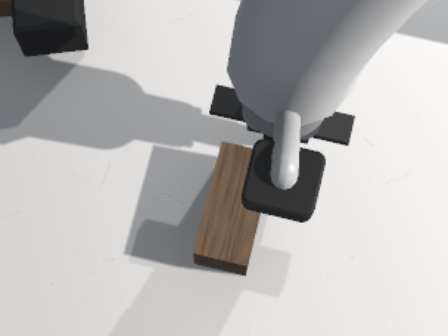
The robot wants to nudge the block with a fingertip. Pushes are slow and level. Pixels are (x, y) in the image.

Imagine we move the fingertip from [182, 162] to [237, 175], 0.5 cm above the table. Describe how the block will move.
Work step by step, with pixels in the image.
In the image, it goes mostly right.
The center of mass is at [233, 209]. Projected to the push's height, it's at [233, 214].
The push's line passes above the center of mass.
Pushing right, above the center of mass, turns it clockwise.
Answer: It slides, and turns clockwise by about 40° (seen from above).
